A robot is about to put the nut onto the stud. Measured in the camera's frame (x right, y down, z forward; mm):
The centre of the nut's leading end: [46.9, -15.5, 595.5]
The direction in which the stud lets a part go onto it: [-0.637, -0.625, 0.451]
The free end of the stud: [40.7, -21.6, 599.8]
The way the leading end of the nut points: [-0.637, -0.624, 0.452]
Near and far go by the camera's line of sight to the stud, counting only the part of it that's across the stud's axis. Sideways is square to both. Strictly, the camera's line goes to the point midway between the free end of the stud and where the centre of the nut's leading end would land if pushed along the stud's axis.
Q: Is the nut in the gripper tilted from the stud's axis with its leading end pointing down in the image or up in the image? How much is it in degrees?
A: 0 degrees
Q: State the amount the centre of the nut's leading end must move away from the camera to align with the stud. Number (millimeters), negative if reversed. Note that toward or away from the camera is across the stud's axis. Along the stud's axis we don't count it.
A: -0.1
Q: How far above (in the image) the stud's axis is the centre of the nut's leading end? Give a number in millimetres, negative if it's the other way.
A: -0.1
